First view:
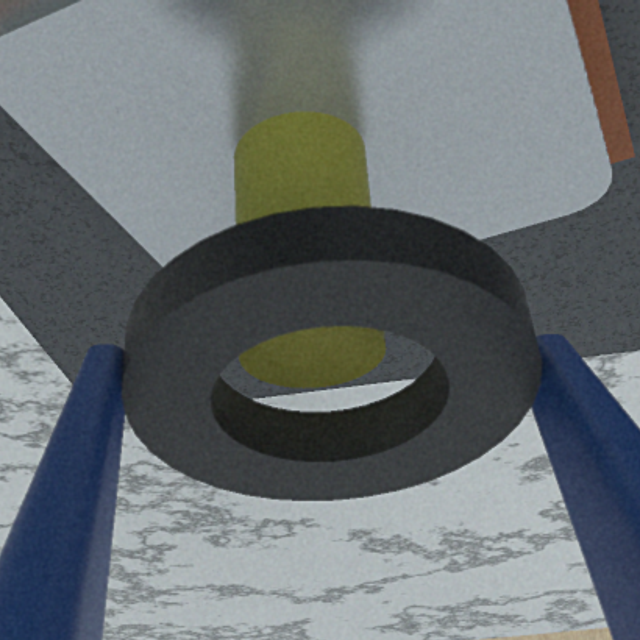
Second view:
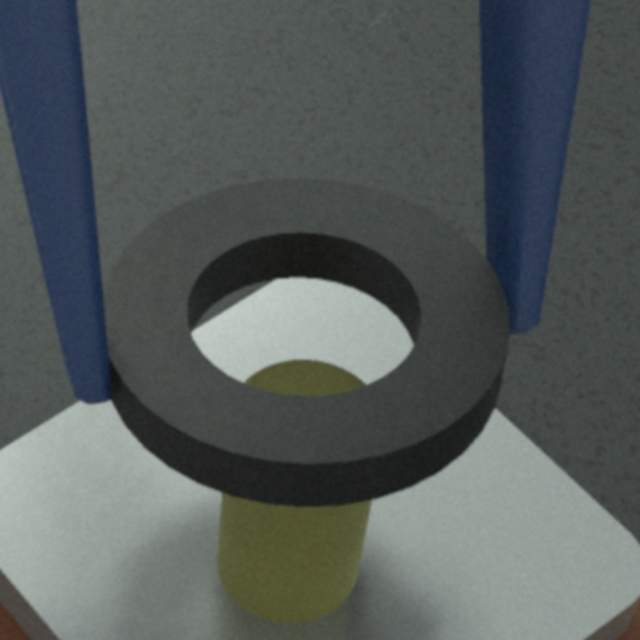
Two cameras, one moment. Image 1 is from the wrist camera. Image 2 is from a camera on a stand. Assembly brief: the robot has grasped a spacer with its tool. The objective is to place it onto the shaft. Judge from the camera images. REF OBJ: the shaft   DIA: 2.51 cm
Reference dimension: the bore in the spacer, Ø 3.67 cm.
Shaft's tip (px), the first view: (312, 354)
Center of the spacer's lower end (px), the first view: (324, 347)
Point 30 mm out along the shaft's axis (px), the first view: (322, 521)
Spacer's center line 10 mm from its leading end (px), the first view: (329, 399)
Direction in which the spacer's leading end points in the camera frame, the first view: [-0.01, -0.81, 0.59]
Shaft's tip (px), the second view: (306, 422)
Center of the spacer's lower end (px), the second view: (300, 356)
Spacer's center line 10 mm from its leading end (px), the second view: (303, 312)
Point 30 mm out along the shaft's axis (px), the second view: (322, 305)
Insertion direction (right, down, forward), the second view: [0.02, 0.58, 0.82]
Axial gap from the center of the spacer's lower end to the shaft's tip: 4.3 mm
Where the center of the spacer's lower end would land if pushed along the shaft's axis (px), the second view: (298, 372)
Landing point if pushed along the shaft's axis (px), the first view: (323, 324)

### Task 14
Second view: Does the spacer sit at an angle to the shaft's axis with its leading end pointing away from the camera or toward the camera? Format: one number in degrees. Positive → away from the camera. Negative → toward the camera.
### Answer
-7

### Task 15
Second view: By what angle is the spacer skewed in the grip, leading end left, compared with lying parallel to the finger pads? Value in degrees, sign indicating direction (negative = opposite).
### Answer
0

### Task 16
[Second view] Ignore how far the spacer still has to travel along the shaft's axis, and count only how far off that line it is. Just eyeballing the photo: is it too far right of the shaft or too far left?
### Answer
It's too far left.

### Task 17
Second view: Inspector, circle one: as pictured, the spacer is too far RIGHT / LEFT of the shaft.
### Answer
Left

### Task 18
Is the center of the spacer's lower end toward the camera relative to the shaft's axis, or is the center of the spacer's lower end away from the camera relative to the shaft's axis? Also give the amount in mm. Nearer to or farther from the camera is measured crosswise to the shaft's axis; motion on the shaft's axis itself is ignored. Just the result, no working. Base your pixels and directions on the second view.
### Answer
Away, 9.5 mm

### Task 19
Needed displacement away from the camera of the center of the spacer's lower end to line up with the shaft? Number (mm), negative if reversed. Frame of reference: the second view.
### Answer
-9.5

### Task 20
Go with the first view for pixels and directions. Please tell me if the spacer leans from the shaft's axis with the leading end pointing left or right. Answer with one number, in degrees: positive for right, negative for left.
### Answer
-1

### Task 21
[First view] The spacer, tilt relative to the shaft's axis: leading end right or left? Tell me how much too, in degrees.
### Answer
Left, 1°
